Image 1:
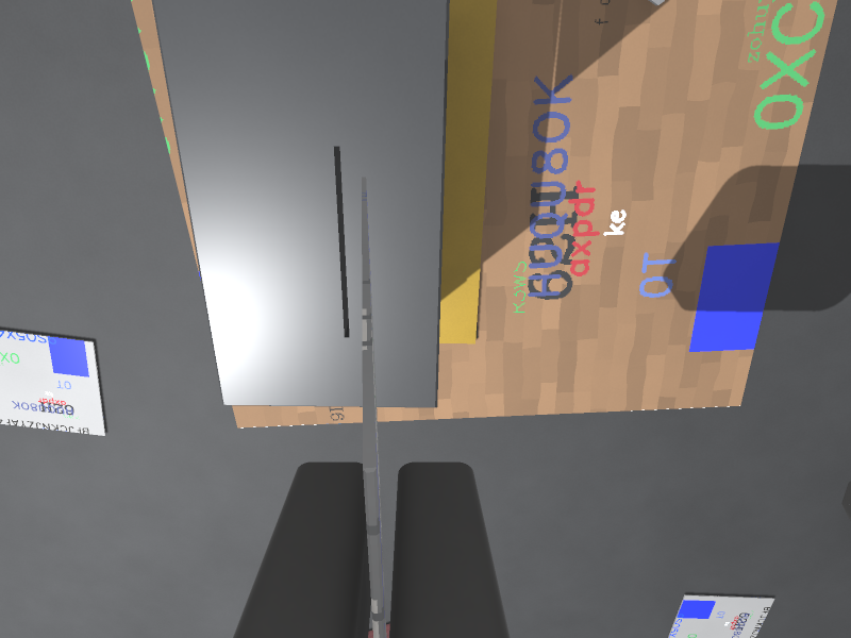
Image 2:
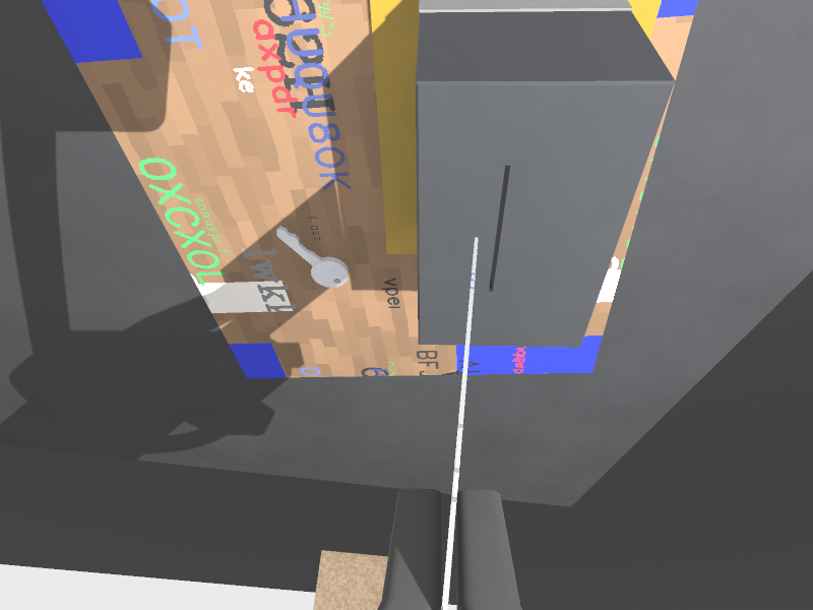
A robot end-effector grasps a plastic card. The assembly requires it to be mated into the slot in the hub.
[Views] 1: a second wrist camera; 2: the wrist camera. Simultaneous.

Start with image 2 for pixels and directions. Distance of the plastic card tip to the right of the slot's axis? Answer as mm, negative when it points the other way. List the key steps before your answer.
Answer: Leading end at (471, 306), slot at (498, 235)
Gap along the axis ≈ 32.0 mm
Pushed straight in, it lands at (467, 235)
Its miss has a component of 30.6 px to the left
Scale that way ≈ 3.02 px/mm
Offset = 30.6 / 3.02 = 10.1 mm
Answer: -10.1
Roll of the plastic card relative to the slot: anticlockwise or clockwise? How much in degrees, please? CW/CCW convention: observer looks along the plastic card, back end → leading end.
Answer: Anticlockwise, 1°
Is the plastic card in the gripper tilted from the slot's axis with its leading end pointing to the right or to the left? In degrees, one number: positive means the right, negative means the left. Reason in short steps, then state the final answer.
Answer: Leading end at (471, 306)
50 mm back along its center line: (457, 464)
If it were straight, that would be at (479, 466)
The difference has a component of 21.4 px to the left
At about 4.29 px/mm, that's 21.4 / 4.29 = 5.0 mm
Its back end leans asin(5.0 / 50) = 6° that way, so its leading end points to the right
Answer: 6
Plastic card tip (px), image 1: (369, 299)
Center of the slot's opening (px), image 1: (342, 249)
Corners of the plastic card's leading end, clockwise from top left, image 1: (361, 183), (366, 183), (376, 395), (372, 395)
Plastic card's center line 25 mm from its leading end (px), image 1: (371, 356)
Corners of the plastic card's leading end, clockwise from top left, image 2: (474, 240), (478, 241), (468, 357), (465, 357)
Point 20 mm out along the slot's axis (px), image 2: (502, 278)
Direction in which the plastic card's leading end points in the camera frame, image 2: [0.14, -0.74, 0.66]
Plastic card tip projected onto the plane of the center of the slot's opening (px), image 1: (379, 250)
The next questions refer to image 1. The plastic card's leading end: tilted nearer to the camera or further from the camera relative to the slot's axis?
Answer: Further
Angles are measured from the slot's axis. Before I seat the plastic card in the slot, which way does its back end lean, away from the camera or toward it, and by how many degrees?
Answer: Toward the camera, by 2 degrees.
